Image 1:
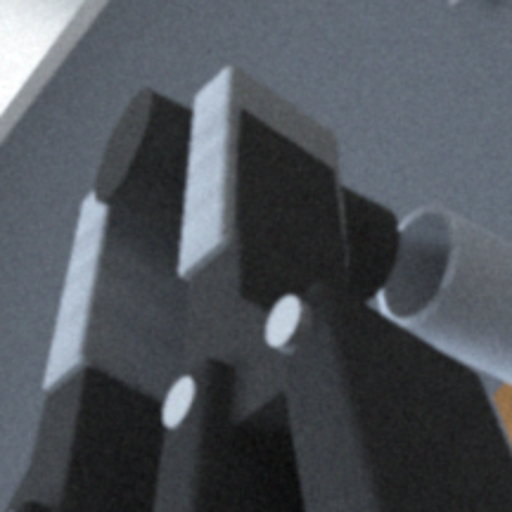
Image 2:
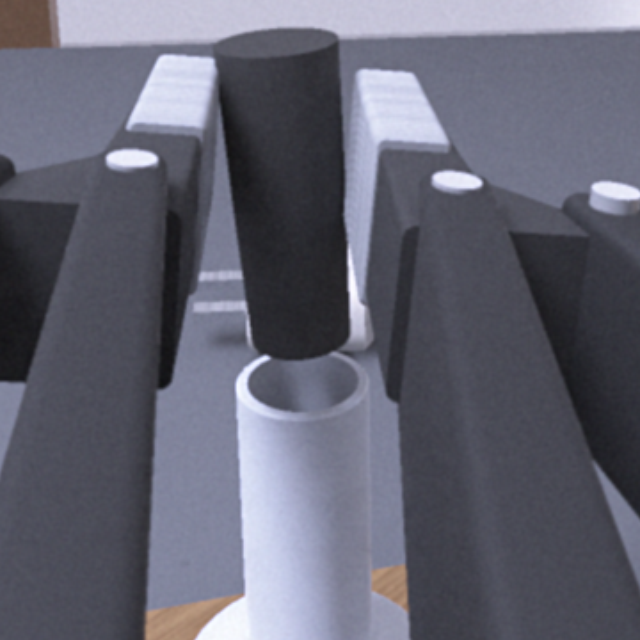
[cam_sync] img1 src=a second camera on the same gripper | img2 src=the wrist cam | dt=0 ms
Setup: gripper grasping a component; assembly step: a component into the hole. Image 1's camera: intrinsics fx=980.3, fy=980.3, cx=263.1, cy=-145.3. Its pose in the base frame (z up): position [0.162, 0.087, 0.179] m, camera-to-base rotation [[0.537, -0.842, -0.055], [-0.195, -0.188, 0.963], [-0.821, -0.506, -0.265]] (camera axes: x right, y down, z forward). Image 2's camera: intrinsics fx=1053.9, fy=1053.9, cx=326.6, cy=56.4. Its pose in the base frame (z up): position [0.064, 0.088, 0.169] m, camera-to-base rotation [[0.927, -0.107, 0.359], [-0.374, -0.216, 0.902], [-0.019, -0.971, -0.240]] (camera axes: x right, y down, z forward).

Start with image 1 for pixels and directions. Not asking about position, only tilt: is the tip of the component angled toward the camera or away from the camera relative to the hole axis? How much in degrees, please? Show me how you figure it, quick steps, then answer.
If it were straight, the component would be seen about 59° from end-on
It's seen about 61° from end-on
Its rear end leans 61 - 59 = 2° away from the camera, so its tip points toward the camera
So: Toward, 2°

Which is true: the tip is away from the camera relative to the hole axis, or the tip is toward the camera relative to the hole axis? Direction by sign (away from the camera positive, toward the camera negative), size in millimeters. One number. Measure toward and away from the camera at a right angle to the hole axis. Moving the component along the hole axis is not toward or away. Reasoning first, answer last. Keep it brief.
Image 1: tip at [372, 254], hole at [415, 264]
Image 2: tip at [301, 334], hole at [302, 380]
Let g be the gap along the axis, d the offset away from image 1's camera, and s the offset downward in image 1
s ≈ 1.6 mm
In image 1 it looks 6.4 mm out along the axis: 0.83 g + 0.55 d = 6.4
In image 2 it looks -0.1 mm across the axis (right is positive): -0.65 d - 0.76 s = -0.1
Solving: g = 8.8 mm, d = -1.7 mm
So: -1.7

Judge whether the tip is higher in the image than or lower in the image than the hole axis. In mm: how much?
Lower, 1.6 mm

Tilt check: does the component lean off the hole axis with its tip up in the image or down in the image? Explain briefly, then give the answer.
Tip at [372, 254]
30 mm back along its center line: [203, 179]
If it were straight, that would be at [209, 172]
The difference has a component of 8.9 px down in the image
At about 7.18 px/mm, that's 8.9 / 7.18 = 1.2 mm
Its rear end leans asin(1.2 / 30) = 2° that way, so its tip points up in the image
So: Up
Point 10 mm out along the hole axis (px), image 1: [365, 238]
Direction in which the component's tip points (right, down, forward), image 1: [0.85, 0.47, 0.25]
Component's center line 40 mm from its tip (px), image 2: [277, 66]
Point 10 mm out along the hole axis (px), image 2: [301, 318]
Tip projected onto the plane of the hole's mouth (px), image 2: [302, 389]
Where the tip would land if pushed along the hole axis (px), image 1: [416, 277]
